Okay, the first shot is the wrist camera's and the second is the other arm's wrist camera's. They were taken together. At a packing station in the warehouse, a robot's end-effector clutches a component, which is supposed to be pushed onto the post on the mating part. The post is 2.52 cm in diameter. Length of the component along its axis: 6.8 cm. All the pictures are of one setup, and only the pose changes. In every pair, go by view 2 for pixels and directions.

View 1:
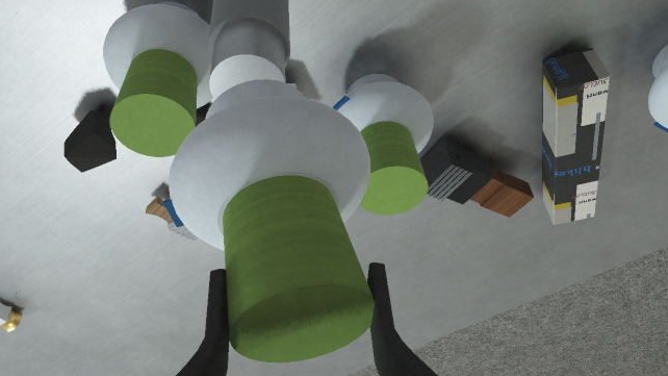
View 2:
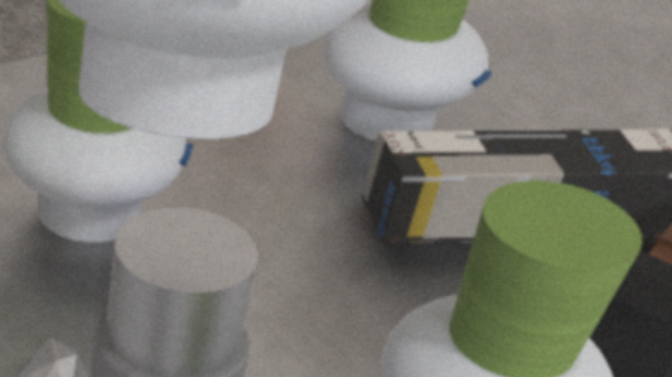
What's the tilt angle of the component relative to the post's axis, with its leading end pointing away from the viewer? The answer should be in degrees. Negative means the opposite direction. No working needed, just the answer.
-9
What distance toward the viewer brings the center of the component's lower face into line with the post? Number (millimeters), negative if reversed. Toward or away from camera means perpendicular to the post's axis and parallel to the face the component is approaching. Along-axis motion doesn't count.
5
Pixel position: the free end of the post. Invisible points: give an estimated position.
(186, 248)

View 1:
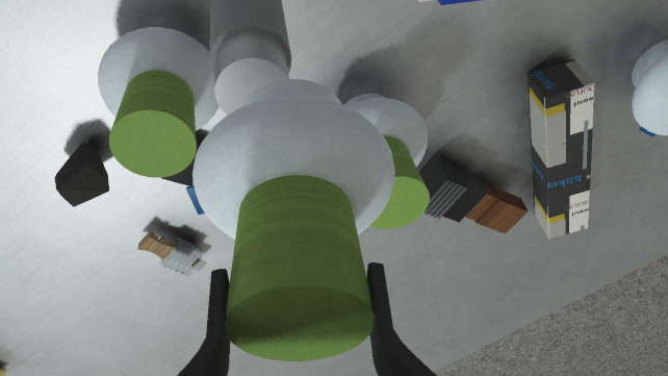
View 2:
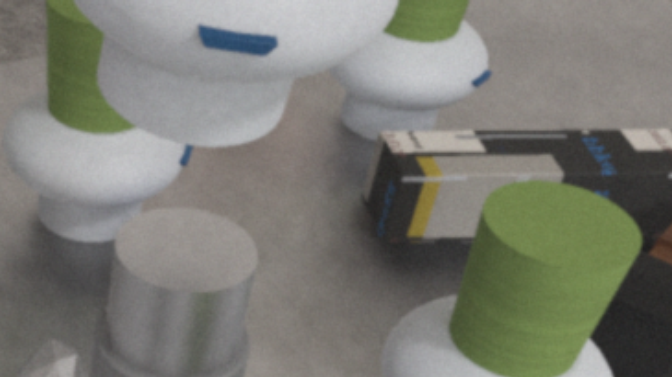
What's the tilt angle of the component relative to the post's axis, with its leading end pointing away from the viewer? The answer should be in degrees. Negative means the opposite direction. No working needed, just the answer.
4
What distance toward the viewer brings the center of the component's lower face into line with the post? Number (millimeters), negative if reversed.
11
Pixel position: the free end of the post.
(186, 248)

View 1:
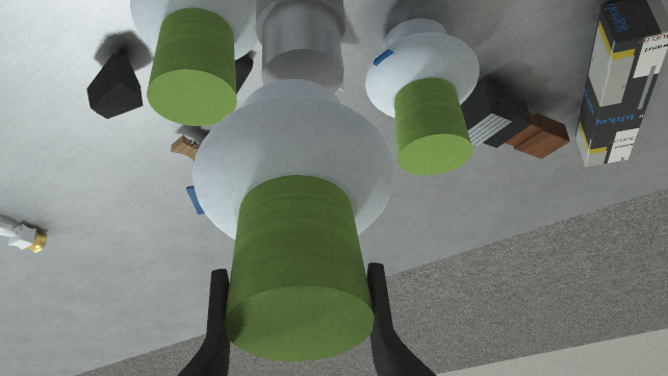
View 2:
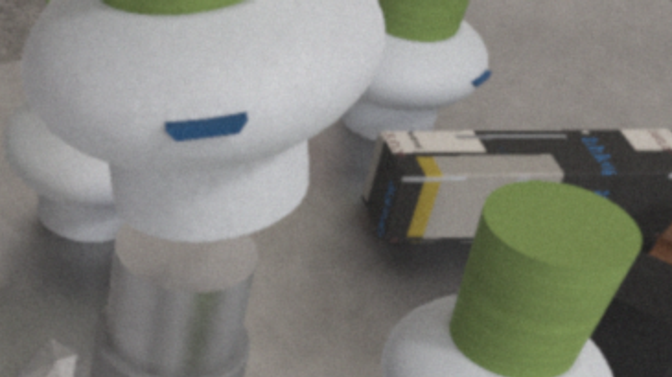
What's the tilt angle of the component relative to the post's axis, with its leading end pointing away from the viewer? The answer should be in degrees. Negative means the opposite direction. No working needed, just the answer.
0
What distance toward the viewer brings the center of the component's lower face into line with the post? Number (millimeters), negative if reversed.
-4
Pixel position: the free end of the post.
(186, 248)

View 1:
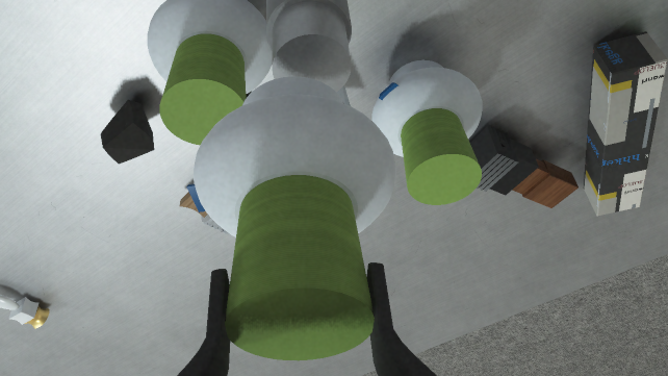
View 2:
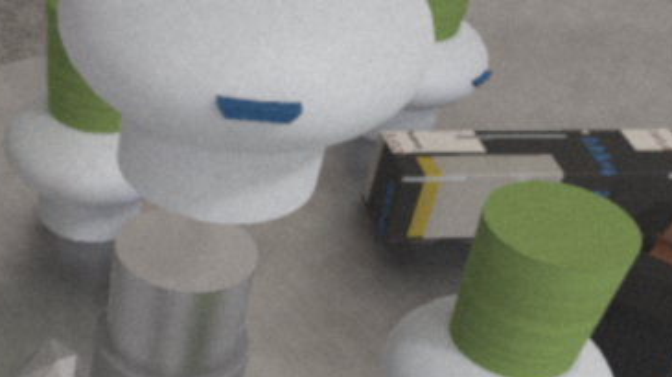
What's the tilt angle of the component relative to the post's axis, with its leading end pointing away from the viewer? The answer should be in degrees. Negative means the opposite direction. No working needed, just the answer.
0
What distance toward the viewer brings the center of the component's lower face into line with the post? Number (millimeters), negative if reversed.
-6
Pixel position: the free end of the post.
(186, 248)

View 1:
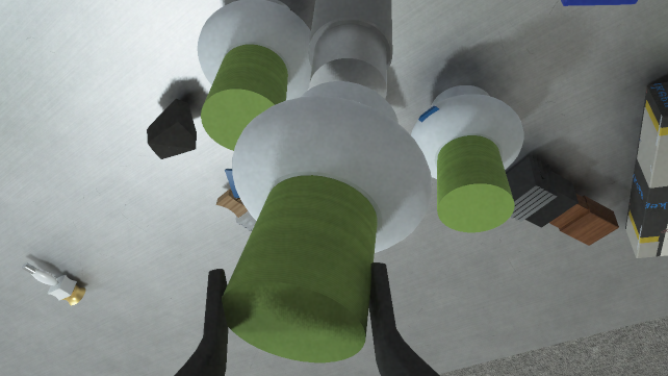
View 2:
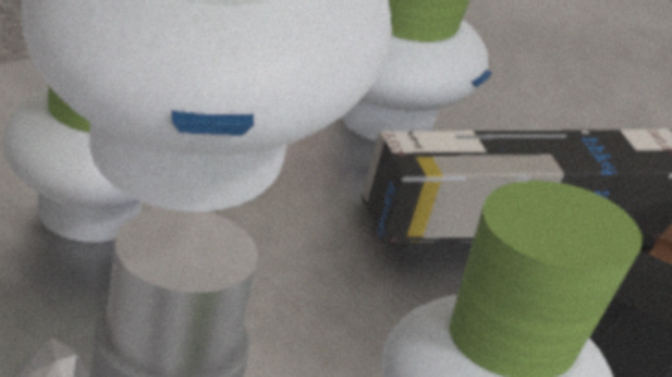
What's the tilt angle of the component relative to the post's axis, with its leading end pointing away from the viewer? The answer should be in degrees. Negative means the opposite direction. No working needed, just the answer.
8
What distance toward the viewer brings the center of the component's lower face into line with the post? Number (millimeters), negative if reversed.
0
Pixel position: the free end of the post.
(186, 248)
